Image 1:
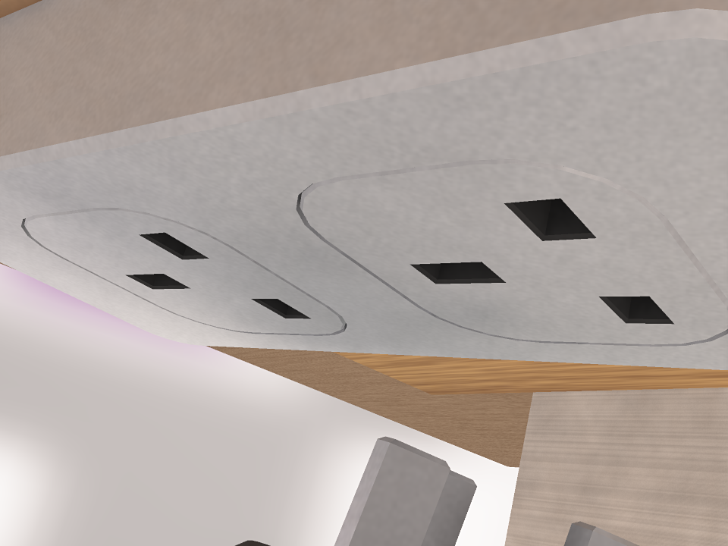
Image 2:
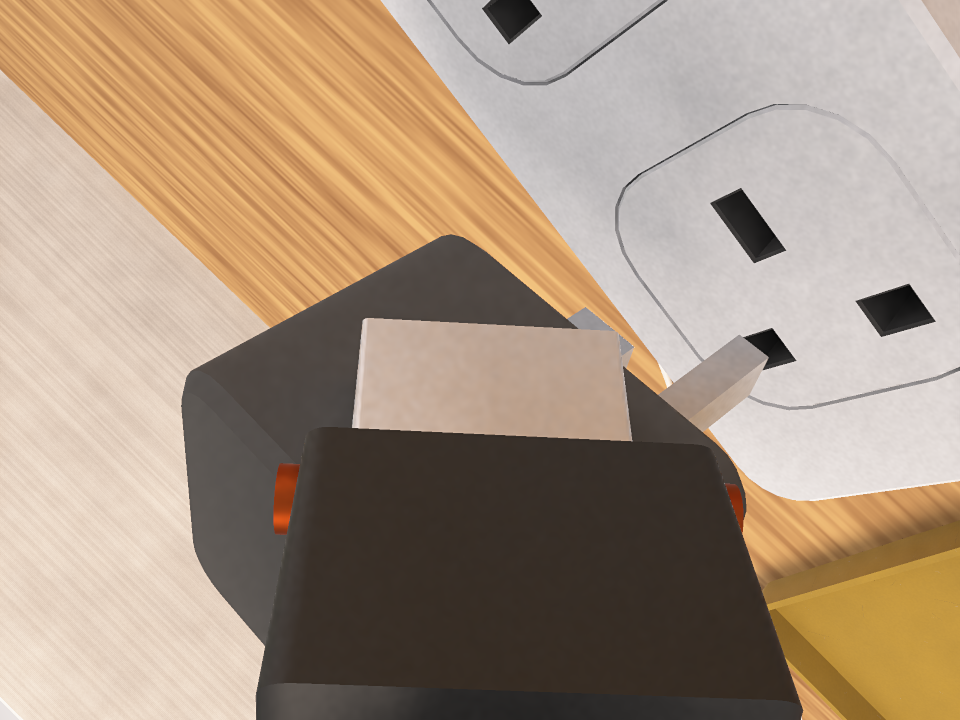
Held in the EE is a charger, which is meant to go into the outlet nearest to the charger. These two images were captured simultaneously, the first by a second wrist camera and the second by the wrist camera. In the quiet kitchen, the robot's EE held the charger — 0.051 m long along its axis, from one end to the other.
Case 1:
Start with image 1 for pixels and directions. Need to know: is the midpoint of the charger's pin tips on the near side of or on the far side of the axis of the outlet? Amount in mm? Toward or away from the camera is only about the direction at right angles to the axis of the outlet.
5.0 mm to the far side

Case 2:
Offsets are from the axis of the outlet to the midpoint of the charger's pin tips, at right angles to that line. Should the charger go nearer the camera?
Yes

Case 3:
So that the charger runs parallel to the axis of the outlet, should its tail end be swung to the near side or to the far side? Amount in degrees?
6° to the near side

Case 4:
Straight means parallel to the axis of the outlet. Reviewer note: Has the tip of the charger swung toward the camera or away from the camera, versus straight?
The tip has swung 6° toward the camera.

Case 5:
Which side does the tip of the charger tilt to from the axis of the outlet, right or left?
Right

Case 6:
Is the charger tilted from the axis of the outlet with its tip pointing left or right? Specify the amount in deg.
9° right

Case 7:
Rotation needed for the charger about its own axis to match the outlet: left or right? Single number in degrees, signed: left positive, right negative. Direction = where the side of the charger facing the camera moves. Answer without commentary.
-33

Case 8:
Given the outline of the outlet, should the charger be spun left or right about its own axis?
Right
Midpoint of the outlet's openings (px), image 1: [515, 271]
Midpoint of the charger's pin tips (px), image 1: [476, 479]
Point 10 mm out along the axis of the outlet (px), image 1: [497, 358]
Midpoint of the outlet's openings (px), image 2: [782, 273]
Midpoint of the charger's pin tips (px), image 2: [654, 374]
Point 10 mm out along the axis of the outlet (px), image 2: [742, 320]
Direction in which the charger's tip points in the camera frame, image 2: [0.72, -0.46, 0.53]
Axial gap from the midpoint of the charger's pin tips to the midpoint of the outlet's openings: 22.1 mm
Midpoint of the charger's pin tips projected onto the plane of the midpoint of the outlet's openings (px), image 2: [746, 268]
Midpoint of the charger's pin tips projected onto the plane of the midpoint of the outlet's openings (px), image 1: [514, 288]

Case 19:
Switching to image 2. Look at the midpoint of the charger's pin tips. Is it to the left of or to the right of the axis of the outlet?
Left
